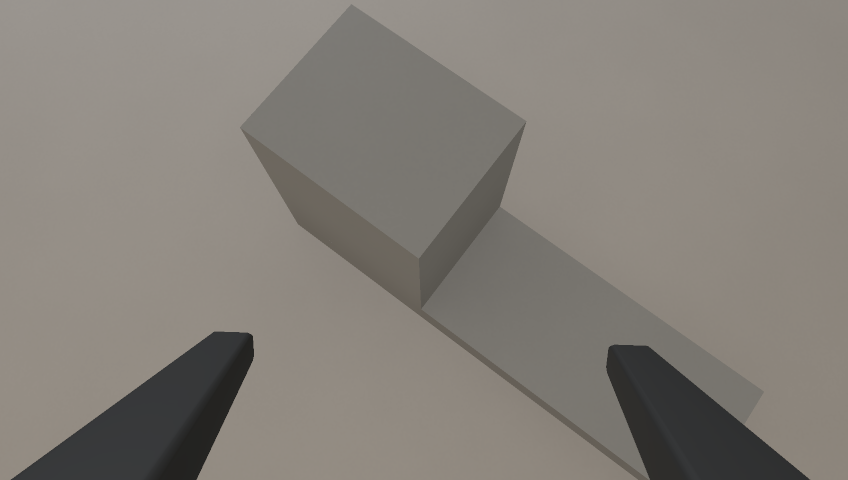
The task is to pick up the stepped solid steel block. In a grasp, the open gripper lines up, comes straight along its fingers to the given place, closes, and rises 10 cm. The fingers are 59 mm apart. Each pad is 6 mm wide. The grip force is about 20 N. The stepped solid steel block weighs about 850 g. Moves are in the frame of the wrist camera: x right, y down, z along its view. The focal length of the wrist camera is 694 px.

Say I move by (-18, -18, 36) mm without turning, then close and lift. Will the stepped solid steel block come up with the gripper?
No

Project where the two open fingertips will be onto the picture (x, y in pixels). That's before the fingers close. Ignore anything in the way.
(209, 238) and (479, 247)

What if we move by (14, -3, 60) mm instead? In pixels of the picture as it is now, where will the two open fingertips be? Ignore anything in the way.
(366, 296) and (599, 303)
